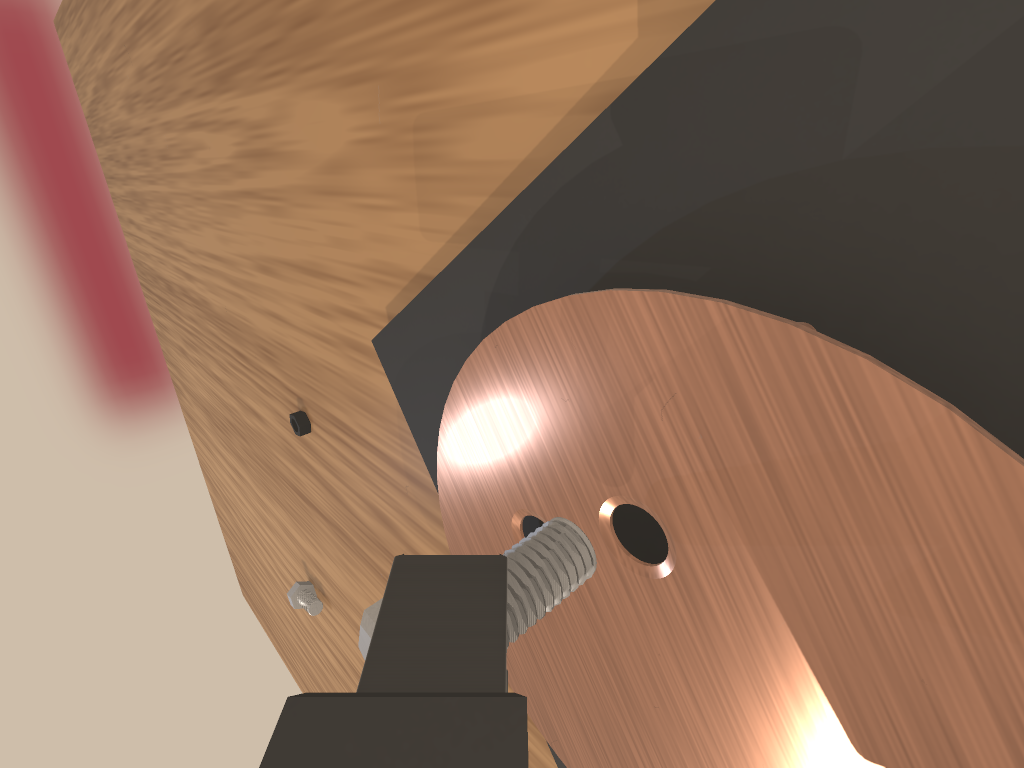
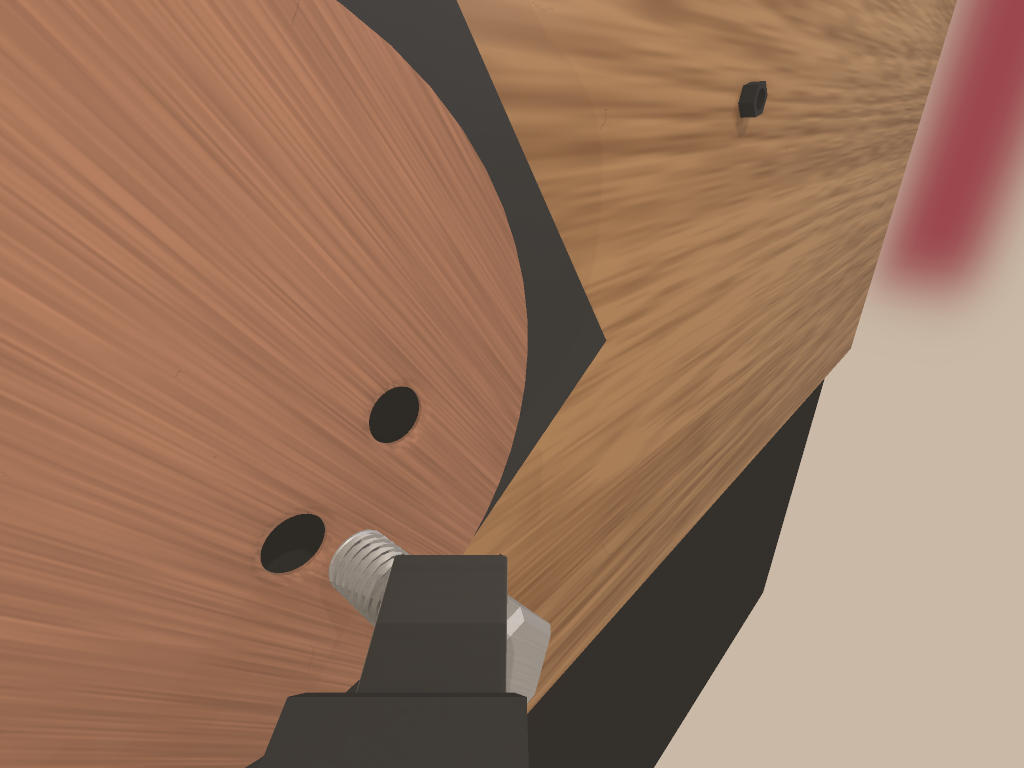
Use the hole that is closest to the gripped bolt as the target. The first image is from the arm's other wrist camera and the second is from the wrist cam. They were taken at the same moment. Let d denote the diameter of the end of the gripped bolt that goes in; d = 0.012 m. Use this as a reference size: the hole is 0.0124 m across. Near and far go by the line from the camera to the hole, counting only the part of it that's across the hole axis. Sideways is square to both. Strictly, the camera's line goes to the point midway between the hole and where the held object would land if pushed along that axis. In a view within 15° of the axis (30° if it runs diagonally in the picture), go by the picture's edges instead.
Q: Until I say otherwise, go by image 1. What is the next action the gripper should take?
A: Tilt the gripped bolt's back end 3.5 degrees toward the viewer, pivoting on its tip. Move the gripped bolt 5.6 mm toward the bottom of the picture and 2.8 mm toward the viewer. Then push it straight in.
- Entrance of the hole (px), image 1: (635, 537)
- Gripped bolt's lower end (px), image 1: (572, 545)
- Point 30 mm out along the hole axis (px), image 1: (517, 639)
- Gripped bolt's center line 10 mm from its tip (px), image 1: (531, 577)
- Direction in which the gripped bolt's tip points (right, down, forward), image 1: [0.74, -0.34, 0.58]
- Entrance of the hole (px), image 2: (297, 546)
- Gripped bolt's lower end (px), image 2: (357, 559)
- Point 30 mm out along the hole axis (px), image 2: (390, 649)
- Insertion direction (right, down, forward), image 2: [-0.72, -0.30, 0.63]
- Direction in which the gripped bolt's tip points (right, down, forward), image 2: [-0.74, -0.24, 0.63]
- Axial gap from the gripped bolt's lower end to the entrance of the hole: 10.3 mm
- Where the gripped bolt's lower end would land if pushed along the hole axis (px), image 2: (329, 531)
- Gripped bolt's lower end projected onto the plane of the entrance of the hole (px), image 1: (607, 518)
